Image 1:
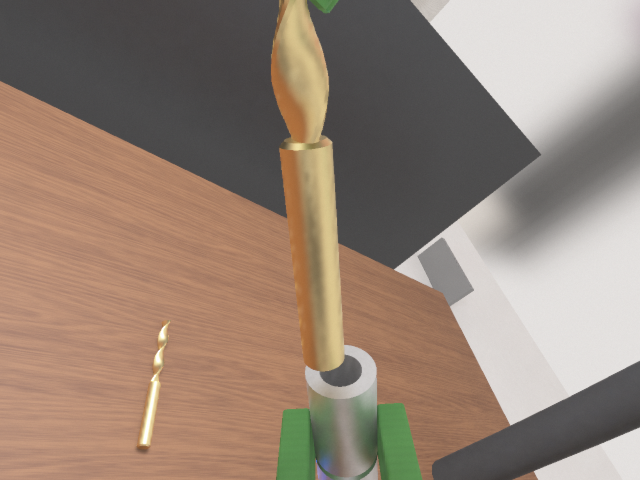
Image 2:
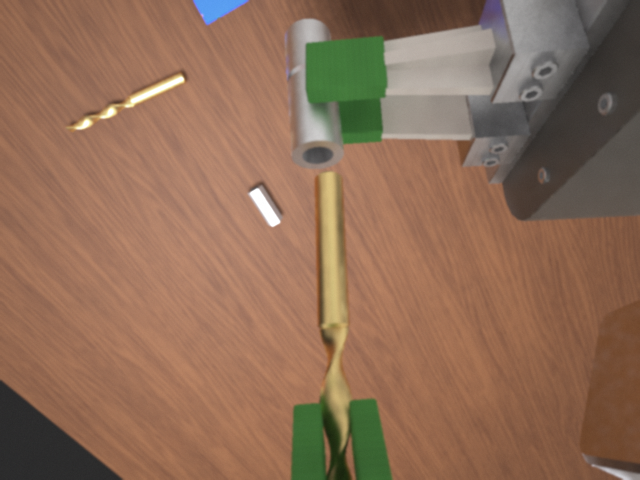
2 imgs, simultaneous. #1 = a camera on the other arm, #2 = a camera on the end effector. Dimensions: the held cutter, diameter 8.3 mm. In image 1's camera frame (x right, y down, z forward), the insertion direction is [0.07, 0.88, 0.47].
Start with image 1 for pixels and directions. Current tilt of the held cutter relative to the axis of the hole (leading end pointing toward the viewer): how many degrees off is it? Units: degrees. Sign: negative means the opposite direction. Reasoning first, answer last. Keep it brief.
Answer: Leading end at (324, 359)
50 mm back along its center line: (301, 94)
If it were straight, that would be at (299, 96)
The difference has a component of 2.6 px away from the viewer
At about 1.0 px/mm, that's 2.6 / 1.0 = 2.6 mm
Its rear end leans asin(2.6 / 50) = 3° that way, so its leading end points toward the viewer
=> 3
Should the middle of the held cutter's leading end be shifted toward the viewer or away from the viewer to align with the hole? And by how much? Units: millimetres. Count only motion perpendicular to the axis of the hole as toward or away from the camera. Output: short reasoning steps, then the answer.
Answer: Image 1: leading end at (324, 359), hole at (340, 369)
Image 2: leading end at (328, 176), hole at (317, 155)
Let g be the gap along the axis, d the offset away from image 1's camera, and s the offset to the right in image 1
s ≈ -3.2 mm
In image 1 it looks 2.1 mm out along the axis: 0.69 g + 0.72 d + 0.02 s = 2.1
In image 2 it looks 2.5 mm across the axis (right is positive): -1.0 d - 0.08 s = 2.5
Solving: g = 5.5 mm, d = -2.2 mm
=> away, 2.2 mm
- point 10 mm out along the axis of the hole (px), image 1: (338, 333)
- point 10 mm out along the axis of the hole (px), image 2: (320, 186)
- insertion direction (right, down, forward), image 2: [-0.08, -0.93, 0.35]
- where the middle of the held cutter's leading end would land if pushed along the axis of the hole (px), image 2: (326, 160)
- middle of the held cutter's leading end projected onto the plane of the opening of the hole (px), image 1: (326, 379)
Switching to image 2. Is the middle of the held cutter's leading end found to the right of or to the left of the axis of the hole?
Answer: right
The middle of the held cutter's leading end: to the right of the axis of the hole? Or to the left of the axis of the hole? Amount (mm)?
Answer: right, 2.5 mm
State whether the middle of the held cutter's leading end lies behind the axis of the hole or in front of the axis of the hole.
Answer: behind
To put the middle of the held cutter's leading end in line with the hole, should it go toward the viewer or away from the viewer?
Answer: toward
